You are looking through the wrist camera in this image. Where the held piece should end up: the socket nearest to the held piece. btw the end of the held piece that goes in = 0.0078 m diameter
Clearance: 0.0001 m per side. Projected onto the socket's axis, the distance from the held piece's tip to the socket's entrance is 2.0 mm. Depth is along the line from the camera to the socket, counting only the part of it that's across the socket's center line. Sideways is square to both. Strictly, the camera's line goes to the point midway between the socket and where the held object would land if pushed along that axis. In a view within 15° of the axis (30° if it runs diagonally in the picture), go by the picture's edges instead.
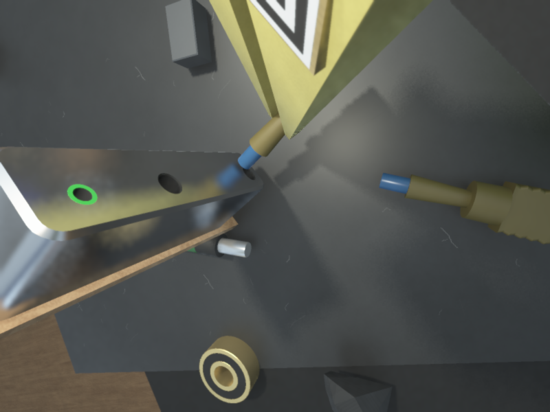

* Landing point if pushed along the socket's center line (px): [241, 166]
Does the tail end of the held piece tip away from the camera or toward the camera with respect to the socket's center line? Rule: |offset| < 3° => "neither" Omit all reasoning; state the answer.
Toward
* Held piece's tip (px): [243, 163]
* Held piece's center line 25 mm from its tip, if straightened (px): [277, 130]
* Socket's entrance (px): [249, 173]
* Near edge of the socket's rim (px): [247, 175]
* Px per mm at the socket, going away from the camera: 0.7
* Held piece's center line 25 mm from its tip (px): [275, 130]
